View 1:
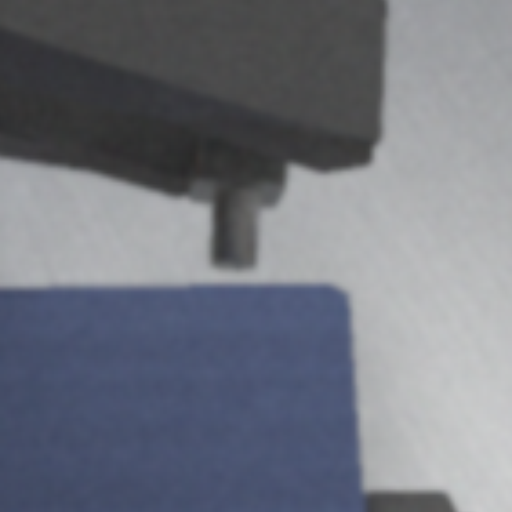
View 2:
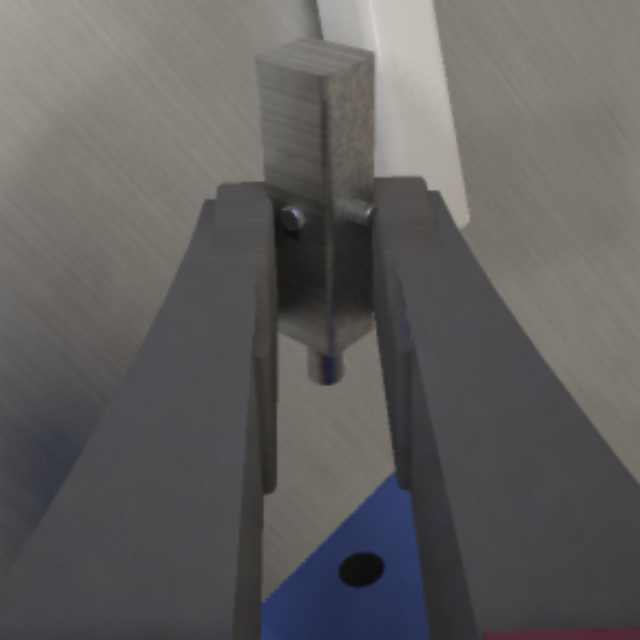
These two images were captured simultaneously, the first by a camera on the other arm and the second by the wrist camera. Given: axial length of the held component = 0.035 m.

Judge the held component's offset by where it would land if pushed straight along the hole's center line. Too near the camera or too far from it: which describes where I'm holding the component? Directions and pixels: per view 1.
Too far from it.
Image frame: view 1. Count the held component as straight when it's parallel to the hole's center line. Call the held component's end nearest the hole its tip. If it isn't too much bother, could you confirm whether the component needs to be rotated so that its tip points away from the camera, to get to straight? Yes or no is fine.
No
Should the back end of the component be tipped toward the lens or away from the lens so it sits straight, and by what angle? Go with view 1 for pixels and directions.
Away from the lens, 8.0°
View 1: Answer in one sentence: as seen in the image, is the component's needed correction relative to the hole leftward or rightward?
Its needed correction is leftward.
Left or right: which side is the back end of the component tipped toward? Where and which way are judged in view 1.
Right
